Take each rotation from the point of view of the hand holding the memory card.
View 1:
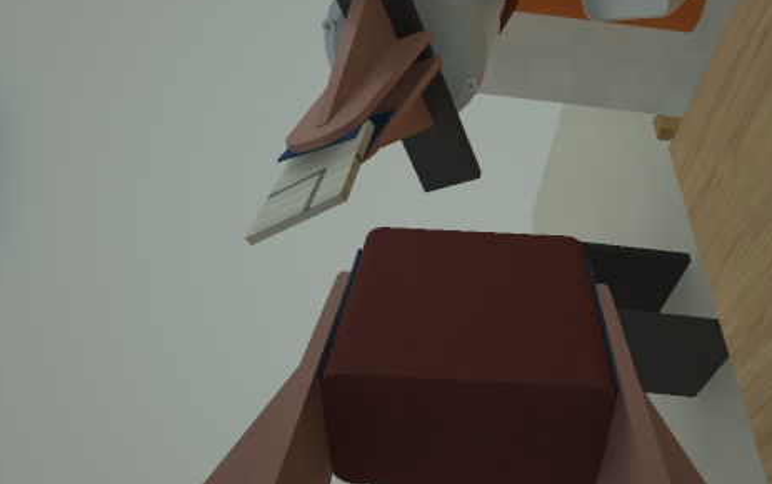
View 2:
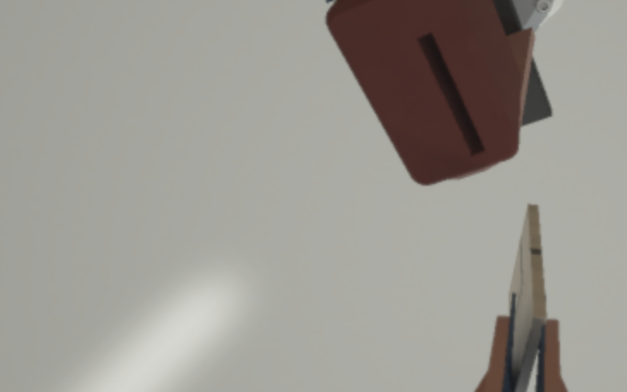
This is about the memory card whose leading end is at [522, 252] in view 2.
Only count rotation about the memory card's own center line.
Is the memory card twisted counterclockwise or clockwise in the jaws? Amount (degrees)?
7° clockwise

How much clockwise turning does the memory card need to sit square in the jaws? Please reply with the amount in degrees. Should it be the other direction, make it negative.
-7
